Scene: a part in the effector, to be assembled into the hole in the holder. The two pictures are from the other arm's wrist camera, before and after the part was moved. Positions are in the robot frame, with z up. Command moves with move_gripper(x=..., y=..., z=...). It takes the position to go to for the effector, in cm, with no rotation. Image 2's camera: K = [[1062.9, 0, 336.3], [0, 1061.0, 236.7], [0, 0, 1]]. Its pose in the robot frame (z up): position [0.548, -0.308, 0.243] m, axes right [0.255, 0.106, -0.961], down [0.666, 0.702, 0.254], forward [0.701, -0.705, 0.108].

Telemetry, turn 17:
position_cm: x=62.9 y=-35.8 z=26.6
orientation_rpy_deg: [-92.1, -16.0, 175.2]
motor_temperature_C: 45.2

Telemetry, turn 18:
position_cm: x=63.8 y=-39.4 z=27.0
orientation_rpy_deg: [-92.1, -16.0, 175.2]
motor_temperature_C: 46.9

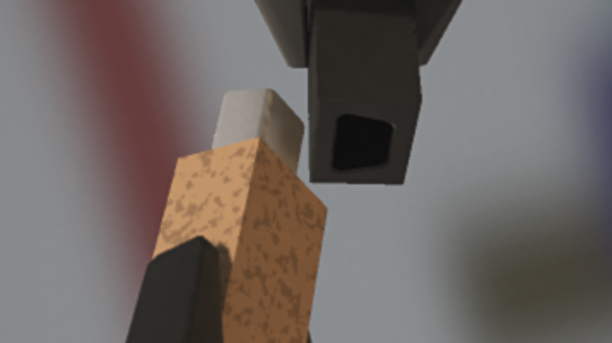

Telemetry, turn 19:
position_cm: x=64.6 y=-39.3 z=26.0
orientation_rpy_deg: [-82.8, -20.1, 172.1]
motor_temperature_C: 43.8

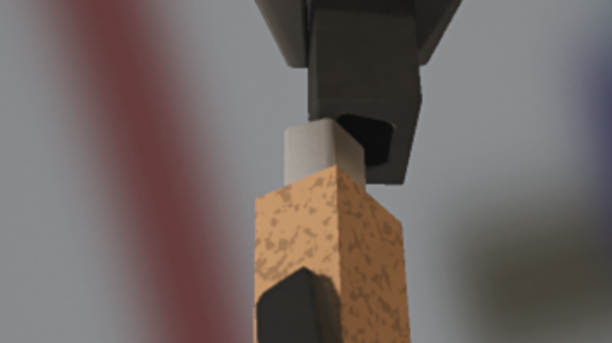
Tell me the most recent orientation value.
[-82.8, -20.1, 172.1]
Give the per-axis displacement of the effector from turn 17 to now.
x=1.7 y=-3.5 z=-0.6
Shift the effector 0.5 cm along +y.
move_gripper(x=64.6, y=-38.8, z=26.0)
